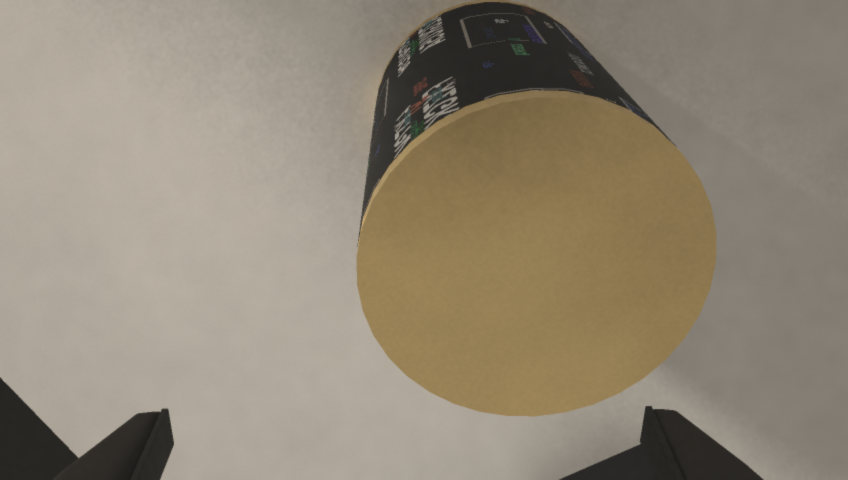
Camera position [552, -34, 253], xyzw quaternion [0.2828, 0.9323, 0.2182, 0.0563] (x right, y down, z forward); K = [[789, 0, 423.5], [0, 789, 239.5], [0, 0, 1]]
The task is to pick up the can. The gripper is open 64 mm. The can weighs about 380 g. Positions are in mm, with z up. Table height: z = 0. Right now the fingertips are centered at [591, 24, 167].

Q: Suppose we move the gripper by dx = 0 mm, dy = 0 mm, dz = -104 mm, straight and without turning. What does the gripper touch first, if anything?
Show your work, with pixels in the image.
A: Path of the gripper's tip: [408, 424] to [408, 160]
Height above the table: 167 mm to 63 mm
After 58 mm, a finger hits the can at [566, 252].
Answer: The can

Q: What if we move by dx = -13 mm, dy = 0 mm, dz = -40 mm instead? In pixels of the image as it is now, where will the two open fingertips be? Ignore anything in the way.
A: [287, 246] and [646, 245]

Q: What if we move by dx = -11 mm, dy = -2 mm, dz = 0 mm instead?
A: [222, 376] and [707, 374]
